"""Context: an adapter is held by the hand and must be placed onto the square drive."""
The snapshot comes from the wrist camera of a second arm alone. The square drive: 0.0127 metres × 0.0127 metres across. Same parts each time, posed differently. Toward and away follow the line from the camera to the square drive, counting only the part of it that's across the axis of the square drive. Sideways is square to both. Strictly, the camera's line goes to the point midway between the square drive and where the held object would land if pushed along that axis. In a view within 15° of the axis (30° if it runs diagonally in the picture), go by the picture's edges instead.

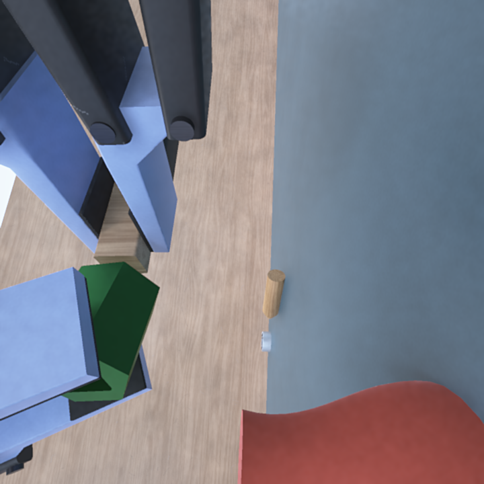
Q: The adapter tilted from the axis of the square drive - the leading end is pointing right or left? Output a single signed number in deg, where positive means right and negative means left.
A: 11
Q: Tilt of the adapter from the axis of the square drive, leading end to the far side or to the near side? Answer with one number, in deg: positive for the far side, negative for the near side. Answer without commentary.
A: 19
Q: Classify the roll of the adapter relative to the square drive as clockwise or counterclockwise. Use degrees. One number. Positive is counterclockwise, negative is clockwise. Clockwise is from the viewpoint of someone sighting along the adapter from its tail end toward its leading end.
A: 8
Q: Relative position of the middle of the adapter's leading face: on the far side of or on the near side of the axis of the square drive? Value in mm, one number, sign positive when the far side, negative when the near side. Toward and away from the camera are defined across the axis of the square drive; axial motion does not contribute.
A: 3
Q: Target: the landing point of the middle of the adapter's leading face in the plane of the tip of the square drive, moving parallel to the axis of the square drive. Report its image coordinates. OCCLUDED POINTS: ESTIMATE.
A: (124, 269)

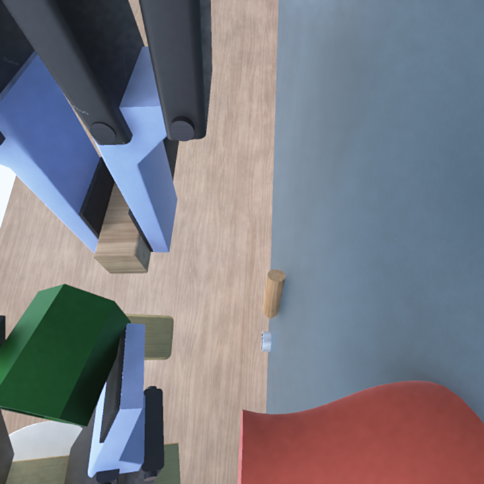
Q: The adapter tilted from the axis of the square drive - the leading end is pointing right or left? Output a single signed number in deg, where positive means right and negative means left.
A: 12
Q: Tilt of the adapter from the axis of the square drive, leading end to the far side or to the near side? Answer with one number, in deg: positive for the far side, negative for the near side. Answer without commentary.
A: 3
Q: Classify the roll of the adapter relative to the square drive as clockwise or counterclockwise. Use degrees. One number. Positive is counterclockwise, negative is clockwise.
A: 31
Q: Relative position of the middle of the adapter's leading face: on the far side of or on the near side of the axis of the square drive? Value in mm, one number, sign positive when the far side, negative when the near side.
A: 4
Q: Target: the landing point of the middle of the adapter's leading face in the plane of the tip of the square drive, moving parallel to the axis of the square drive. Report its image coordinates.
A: (98, 266)

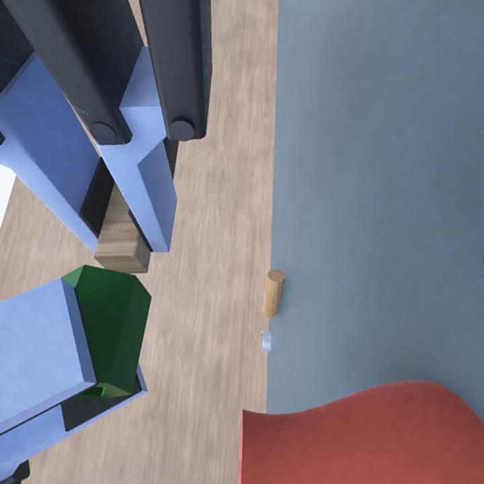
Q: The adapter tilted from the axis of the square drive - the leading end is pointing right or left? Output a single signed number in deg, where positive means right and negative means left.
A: 3
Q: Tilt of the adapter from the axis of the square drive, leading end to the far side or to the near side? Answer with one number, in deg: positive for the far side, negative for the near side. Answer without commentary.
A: 6
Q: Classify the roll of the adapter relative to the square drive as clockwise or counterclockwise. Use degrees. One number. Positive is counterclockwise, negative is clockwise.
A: -27
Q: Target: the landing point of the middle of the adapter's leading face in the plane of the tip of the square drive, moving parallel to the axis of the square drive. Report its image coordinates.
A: (113, 264)

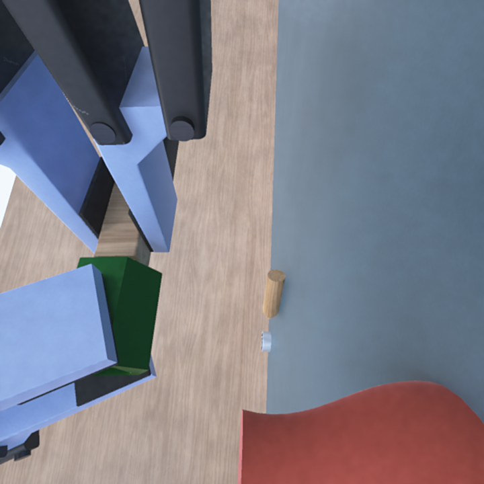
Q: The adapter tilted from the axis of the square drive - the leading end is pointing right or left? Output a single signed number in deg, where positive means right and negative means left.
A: 0
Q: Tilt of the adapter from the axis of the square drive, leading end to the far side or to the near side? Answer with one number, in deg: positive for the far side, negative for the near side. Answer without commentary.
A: 0
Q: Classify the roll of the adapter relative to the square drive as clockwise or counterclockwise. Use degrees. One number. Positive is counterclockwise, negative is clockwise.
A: 0
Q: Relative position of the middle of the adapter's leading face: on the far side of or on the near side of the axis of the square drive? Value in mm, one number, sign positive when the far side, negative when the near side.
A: 0
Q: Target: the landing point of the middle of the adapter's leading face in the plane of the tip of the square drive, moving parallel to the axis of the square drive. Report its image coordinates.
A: (121, 265)

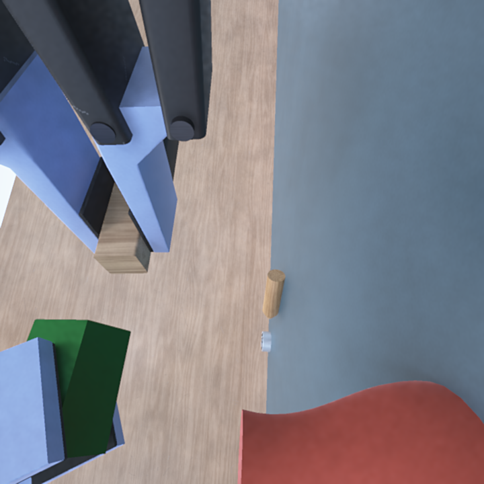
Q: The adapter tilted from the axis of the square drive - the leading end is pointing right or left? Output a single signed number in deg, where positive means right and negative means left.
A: 1
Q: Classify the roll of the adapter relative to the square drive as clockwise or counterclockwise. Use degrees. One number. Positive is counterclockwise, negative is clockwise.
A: 0
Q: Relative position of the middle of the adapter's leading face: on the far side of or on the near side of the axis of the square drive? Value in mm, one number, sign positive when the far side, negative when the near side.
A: 3
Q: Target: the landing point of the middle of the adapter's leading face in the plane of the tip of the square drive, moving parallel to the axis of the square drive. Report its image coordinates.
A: (101, 265)
